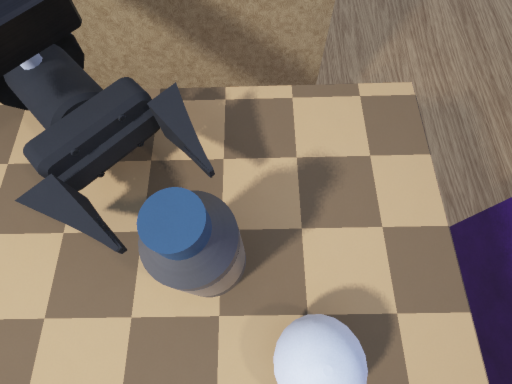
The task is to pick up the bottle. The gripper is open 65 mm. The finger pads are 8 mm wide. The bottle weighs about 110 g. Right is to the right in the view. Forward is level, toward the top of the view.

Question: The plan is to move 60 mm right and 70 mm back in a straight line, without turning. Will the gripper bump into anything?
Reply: Yes.
